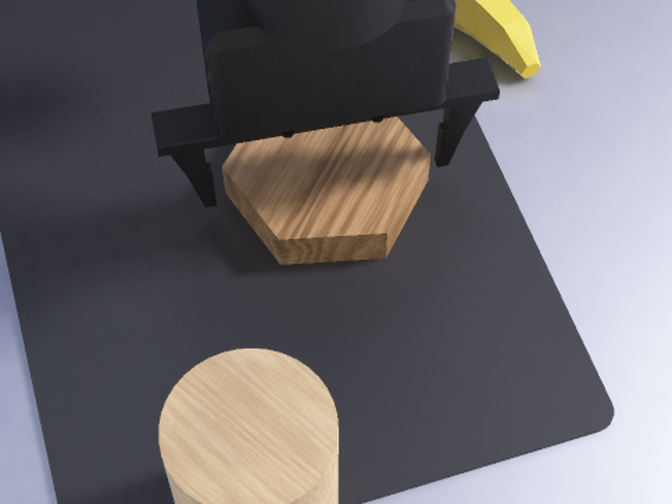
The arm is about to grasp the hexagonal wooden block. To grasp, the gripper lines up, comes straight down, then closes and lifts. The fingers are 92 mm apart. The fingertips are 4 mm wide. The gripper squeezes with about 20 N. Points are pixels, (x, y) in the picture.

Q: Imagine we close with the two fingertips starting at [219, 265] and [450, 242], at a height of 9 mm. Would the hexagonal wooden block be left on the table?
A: Yes.
